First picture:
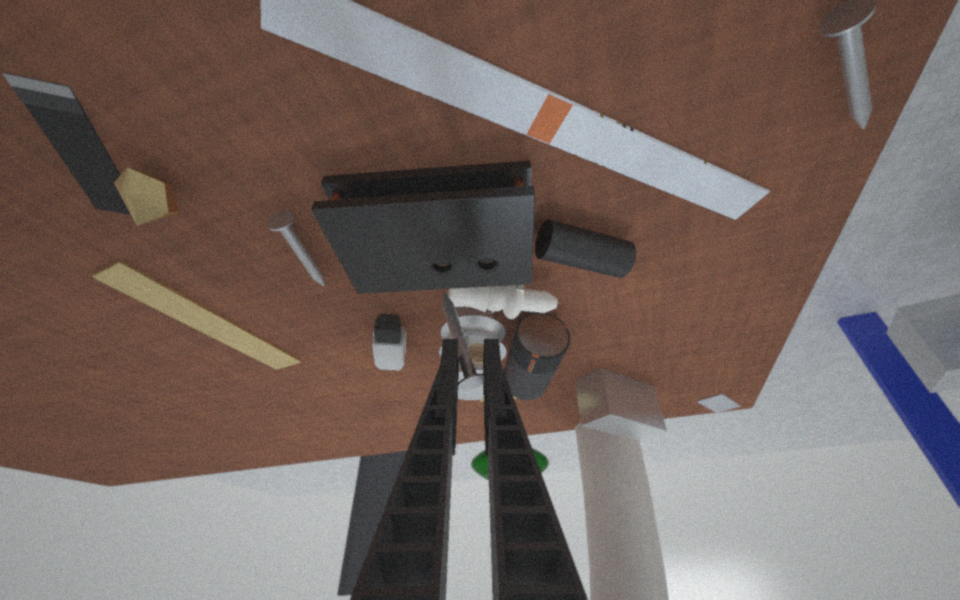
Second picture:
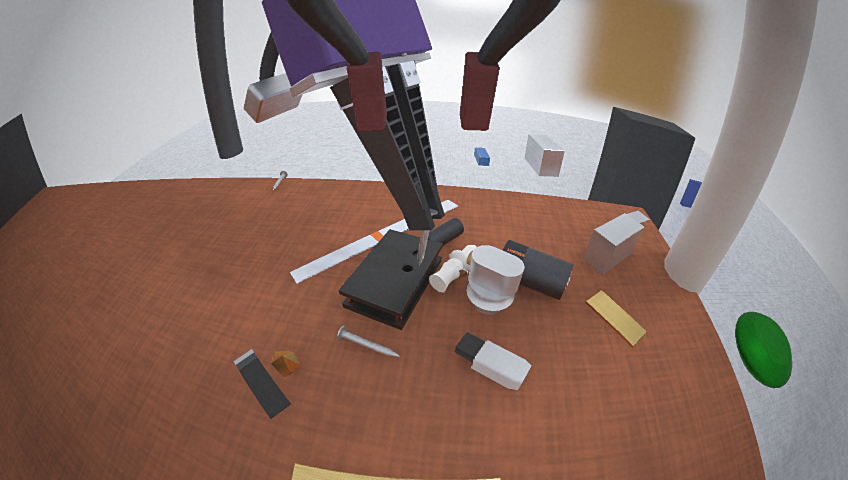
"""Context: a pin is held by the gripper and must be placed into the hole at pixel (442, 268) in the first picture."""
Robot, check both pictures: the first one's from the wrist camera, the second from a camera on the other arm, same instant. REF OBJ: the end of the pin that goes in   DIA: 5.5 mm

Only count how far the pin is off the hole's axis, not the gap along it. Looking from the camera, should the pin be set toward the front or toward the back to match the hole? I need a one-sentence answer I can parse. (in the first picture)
It should be set toward the front.
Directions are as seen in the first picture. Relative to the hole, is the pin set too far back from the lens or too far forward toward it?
Too far back from the lens, 10 mm.
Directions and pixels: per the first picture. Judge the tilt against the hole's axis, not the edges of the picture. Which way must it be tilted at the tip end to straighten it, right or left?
right
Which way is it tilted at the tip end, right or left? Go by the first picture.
left
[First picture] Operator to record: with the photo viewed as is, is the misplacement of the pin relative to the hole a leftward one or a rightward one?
Rightward
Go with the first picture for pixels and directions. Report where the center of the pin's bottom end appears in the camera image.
(443, 291)
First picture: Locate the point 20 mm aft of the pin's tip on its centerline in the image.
(455, 327)
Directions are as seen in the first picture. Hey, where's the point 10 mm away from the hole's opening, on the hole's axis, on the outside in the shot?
(440, 285)
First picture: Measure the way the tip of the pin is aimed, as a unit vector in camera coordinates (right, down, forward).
[-0.30, -0.79, 0.54]
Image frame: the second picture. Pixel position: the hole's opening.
(407, 267)
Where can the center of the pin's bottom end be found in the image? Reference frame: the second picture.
(418, 266)
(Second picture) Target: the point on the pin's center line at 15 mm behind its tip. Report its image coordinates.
(421, 249)
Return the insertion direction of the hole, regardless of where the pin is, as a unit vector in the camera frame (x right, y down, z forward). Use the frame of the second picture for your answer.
[-0.01, 0.78, 0.62]
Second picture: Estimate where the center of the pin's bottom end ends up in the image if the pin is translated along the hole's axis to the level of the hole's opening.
(418, 271)
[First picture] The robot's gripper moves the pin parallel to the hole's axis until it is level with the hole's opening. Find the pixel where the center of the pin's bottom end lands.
(444, 282)
